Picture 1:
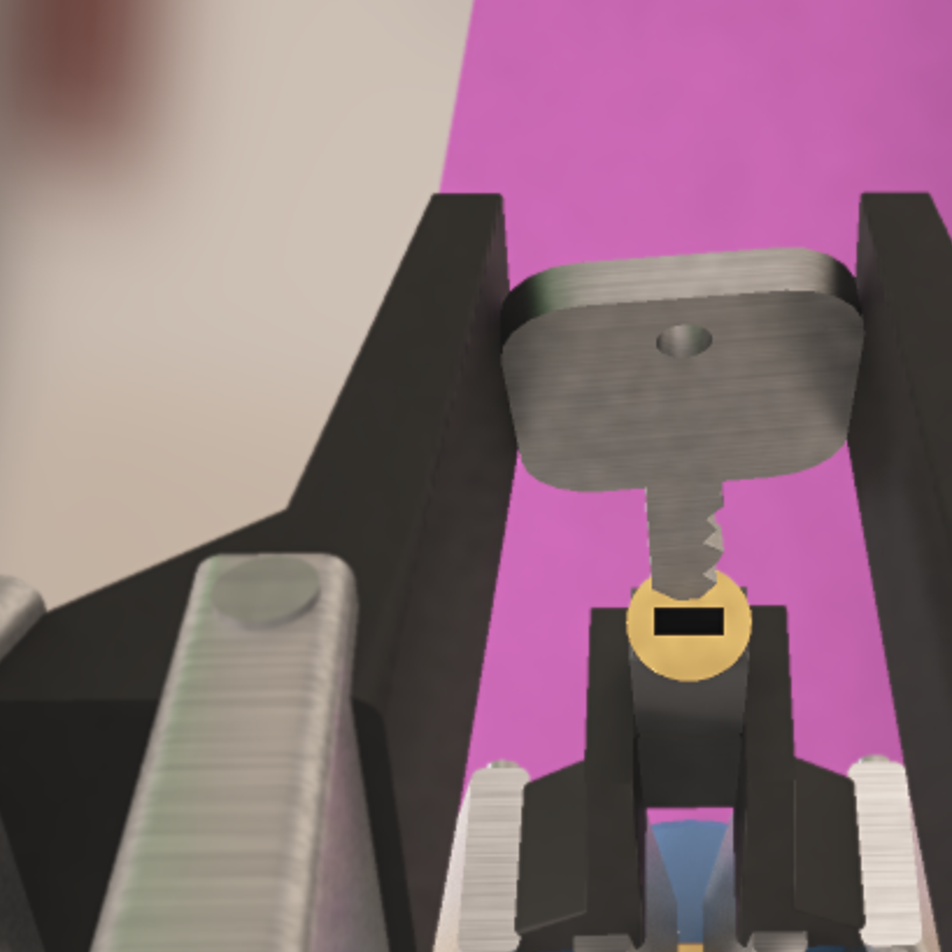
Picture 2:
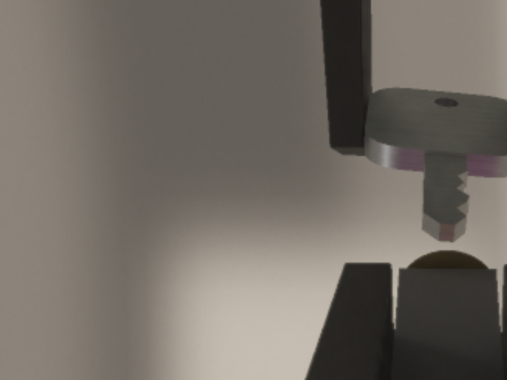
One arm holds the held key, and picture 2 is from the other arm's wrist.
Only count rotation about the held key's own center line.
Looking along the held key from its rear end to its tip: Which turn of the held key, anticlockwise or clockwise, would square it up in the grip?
Clockwise
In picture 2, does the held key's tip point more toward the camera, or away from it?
Toward
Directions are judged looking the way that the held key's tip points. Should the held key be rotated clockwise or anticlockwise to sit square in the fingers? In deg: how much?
5 degrees clockwise
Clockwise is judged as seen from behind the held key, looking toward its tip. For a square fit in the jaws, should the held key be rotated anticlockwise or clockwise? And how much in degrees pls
5 degrees clockwise
